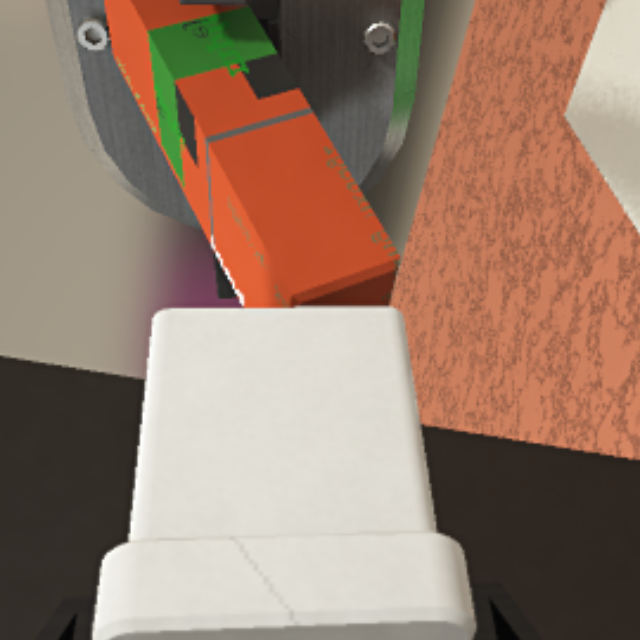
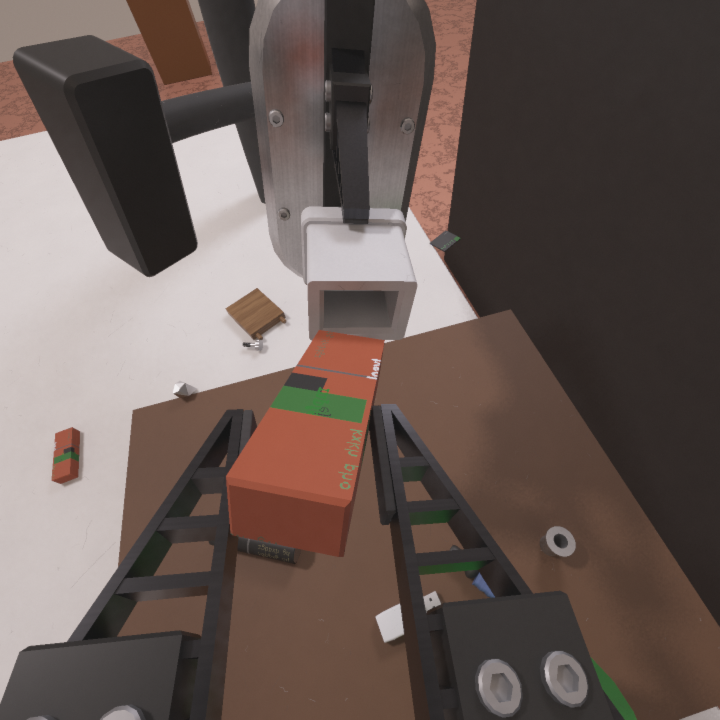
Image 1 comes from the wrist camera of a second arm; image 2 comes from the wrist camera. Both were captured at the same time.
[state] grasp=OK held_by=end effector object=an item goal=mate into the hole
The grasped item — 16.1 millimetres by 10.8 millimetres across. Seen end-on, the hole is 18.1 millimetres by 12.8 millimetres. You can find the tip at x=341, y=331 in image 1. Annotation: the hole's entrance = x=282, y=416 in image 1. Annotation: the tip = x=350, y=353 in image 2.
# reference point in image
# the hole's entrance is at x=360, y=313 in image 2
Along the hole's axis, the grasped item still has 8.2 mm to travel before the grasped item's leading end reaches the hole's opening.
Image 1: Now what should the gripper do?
Tilt the item's tail end 22.5° right and 17.5° away from the camera, pivoting on its tip. Shift the item 6.0 mm left and 2.5 mm away from the camera. Then slide it straight in.

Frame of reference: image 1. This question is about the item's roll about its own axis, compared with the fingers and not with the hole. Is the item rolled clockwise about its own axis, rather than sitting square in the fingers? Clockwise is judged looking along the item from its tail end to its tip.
Yes

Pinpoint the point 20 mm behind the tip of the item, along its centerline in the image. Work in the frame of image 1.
x=256, y=178

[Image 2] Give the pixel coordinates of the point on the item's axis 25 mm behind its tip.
x=328, y=410

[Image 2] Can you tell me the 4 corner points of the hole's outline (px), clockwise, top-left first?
x=324, y=293, x=399, y=293, x=391, y=330, x=323, y=331

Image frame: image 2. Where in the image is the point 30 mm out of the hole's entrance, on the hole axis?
x=374, y=418

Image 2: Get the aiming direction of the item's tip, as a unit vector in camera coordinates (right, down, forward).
[0.14, -0.45, 0.88]

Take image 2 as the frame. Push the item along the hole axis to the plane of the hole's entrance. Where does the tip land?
x=347, y=329

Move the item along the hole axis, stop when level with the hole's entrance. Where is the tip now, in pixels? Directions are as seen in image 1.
x=347, y=393

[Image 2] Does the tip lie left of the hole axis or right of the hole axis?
Left

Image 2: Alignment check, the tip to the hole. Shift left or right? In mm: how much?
3.7 mm right

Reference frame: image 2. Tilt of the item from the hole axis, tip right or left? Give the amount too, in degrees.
11.3° right

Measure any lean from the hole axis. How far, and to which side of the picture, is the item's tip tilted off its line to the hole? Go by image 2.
11.3° to the right
